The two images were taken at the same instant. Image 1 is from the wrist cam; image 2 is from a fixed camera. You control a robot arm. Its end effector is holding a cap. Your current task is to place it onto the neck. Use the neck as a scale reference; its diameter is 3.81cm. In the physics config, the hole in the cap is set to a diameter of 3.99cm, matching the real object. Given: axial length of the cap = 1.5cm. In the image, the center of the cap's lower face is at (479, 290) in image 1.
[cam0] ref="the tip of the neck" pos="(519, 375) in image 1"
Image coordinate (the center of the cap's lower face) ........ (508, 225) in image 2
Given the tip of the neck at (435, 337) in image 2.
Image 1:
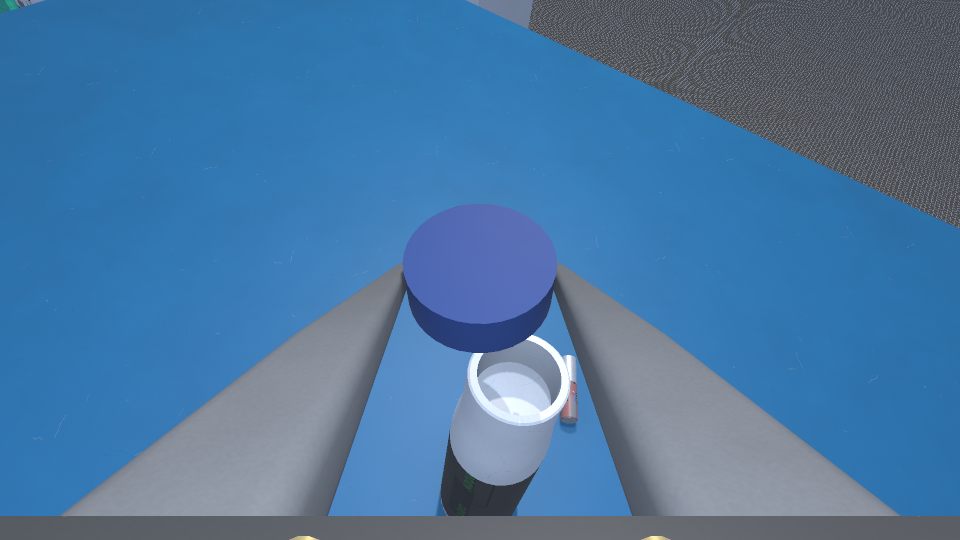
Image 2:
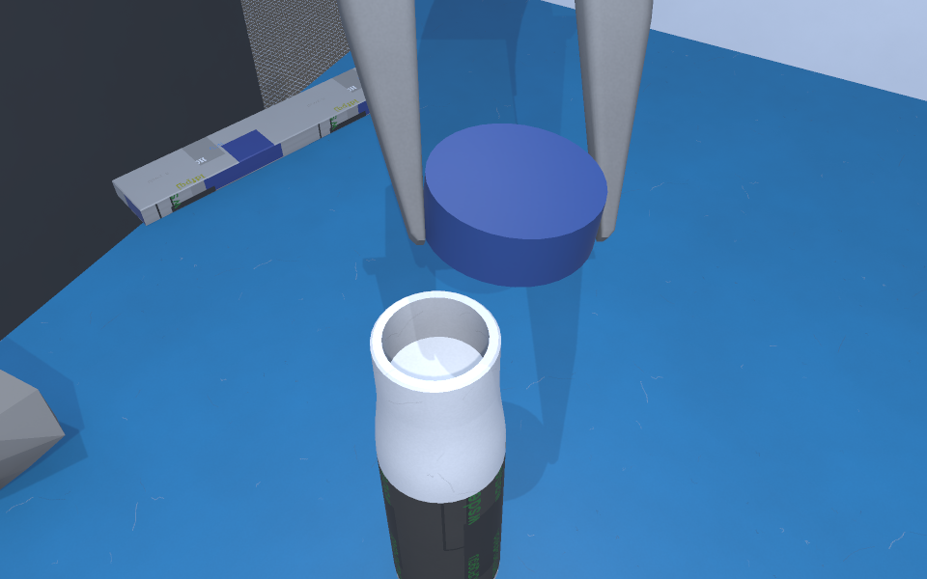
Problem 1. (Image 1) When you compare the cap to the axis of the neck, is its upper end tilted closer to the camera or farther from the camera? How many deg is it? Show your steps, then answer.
If it were straight, the cap would be seen about 37° from end-on
It's seen about 36° from end-on
Its upper end leans 37 - 36 = 1° closer to the camera, so its lower end points farther from the camera
=> Closer, 1°
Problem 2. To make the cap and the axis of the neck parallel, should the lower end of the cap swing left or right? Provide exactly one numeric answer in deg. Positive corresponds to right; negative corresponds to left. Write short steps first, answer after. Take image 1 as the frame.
Lower end at (479, 290)
10 mm back along its center line: (479, 270)
If it were straight, that would be at (483, 270)
The difference has a component of 3.5 px left
At about 3.47 px/mm, that's 3.5 / 3.47 = 1.0 mm
Its upper end leans asin(1.0 / 10) = 6° that way, so its lower end points right
=> -6
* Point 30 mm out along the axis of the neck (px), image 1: (534, 331)
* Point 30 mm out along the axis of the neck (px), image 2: (431, 264)
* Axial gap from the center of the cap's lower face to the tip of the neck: 45.0 mm
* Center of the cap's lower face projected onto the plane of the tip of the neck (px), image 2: (503, 340)
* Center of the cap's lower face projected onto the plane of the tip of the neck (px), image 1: (467, 363)
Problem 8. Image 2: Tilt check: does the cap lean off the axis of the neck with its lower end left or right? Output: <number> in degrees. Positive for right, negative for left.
-6
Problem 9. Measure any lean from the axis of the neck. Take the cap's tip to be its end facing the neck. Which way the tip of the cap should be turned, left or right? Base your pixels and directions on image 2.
It should be turned to the right.
